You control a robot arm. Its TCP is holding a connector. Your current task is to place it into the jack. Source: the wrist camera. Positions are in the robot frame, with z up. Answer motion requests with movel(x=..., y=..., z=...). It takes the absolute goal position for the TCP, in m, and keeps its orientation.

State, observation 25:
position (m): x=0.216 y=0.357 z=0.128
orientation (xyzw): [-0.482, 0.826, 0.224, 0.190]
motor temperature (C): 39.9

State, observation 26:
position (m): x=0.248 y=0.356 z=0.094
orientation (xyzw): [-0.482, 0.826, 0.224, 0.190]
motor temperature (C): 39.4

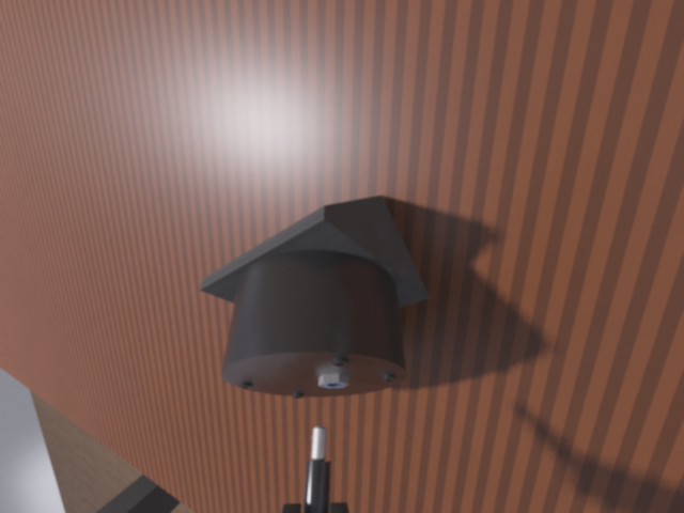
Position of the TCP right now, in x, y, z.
x=0.248 y=0.356 z=0.094
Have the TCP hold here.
movel(x=0.248, y=0.356, z=0.094)
